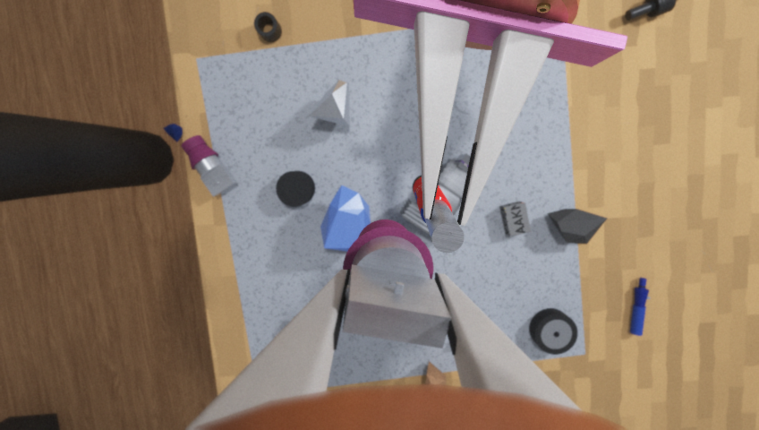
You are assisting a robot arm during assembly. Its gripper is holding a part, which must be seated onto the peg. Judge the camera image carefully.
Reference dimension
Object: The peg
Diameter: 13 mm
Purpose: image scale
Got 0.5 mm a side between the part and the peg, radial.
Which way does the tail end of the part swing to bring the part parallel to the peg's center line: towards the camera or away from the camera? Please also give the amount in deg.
Away, 1°
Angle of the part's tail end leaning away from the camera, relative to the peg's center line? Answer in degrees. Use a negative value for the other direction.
-1
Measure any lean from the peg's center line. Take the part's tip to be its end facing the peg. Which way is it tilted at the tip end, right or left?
left
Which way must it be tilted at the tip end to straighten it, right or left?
right
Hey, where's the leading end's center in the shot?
(384, 246)
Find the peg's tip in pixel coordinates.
(448, 237)
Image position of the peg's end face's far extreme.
(450, 252)
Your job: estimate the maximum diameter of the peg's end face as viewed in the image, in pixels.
33 px
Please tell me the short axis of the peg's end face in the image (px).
30 px
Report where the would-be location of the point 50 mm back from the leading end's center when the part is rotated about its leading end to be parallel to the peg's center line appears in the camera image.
(383, 311)
